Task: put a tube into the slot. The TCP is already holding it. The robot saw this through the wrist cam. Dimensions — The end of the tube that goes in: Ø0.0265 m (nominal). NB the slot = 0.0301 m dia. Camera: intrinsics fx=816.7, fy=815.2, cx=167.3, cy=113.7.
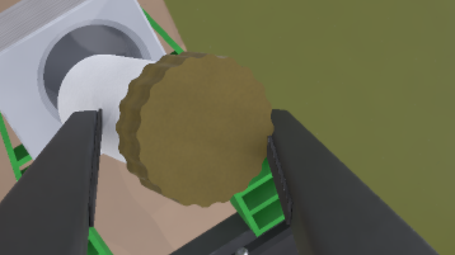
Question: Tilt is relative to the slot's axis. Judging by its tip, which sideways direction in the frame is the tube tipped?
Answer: Left
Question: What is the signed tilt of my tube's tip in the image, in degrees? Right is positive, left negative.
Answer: -10°
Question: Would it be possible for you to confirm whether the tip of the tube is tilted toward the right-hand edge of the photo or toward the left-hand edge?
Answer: It is tilted toward the left-hand edge.
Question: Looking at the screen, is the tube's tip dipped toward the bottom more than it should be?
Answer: Yes
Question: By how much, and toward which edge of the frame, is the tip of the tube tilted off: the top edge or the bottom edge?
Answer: 10° toward the bottom edge
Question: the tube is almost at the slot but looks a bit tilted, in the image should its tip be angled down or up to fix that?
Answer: its tip should be angled up.
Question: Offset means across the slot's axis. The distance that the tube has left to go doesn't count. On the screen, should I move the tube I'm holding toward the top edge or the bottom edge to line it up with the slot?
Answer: top
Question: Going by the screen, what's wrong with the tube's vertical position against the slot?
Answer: It's low
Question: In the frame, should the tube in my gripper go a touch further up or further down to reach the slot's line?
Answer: up
